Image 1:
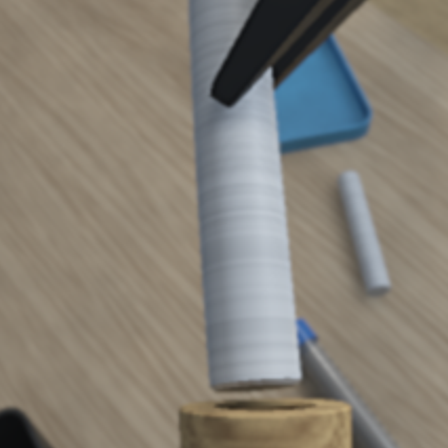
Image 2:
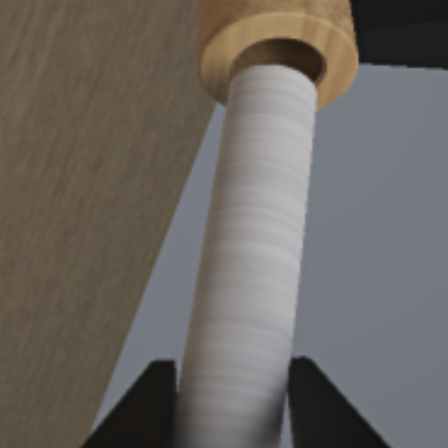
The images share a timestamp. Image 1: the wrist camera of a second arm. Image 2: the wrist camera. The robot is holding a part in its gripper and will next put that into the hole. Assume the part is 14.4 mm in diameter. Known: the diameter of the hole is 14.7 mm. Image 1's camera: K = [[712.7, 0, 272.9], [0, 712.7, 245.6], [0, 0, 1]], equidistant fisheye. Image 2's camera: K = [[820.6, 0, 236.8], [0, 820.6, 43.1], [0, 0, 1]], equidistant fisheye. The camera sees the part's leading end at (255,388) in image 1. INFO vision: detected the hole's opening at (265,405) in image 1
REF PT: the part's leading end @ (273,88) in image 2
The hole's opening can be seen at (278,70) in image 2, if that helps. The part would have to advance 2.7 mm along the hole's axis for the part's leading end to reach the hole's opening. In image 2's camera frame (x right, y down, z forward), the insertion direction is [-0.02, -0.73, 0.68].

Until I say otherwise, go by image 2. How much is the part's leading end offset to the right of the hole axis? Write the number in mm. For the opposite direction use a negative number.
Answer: -1.1

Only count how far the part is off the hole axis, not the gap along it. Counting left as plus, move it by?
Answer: -1.1 mm

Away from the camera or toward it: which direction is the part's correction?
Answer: Toward the camera.

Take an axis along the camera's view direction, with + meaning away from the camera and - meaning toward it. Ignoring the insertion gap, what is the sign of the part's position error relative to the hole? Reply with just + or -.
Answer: +

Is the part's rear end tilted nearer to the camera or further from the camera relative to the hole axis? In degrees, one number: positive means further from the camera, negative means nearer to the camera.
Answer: 3

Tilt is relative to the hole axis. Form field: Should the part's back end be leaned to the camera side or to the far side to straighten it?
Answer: The back end should be leaned 3° to the camera side.

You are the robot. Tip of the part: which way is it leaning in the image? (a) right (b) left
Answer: a

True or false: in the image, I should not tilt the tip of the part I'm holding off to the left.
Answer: False

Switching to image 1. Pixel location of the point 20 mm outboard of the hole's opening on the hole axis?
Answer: (263,277)

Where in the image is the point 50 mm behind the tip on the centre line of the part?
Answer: (232,99)

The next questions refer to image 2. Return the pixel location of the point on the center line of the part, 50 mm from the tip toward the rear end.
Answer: (233,385)

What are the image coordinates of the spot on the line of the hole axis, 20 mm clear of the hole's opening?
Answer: (285,171)

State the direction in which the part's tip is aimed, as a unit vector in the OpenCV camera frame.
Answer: [0.13, -0.77, 0.63]

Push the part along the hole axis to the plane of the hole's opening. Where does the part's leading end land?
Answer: (272,76)

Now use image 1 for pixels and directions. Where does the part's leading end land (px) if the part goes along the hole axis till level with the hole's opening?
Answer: (255,405)

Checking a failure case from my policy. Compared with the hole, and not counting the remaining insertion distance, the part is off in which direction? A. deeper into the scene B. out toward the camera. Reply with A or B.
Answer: A

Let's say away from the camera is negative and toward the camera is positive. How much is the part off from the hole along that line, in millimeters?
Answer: -0.8 mm
